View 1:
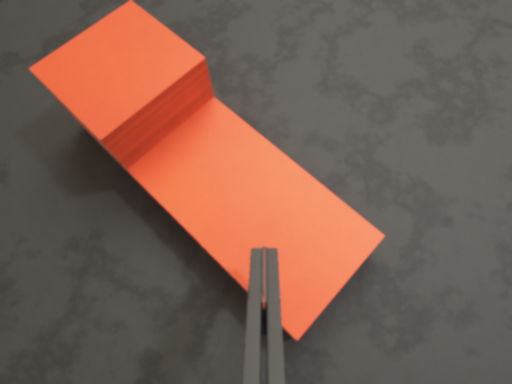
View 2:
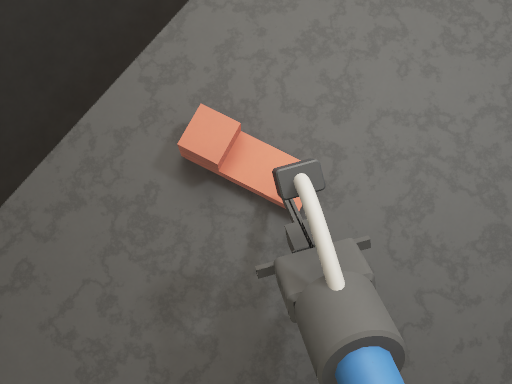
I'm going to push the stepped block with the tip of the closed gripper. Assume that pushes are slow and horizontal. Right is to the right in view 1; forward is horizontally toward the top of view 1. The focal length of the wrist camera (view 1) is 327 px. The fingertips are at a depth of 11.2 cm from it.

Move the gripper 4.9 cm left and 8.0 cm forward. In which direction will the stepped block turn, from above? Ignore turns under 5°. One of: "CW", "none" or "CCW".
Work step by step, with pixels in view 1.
The push goes from [264, 261] to [148, 76].
In view 1, it goes mostly up.
The center of mass is at [186, 145]. Projected to the push's height, it's at [176, 122].
The push's line passes through the center of mass.
Pushing up, through the center of mass, slides it with almost no turn.
Answer: none
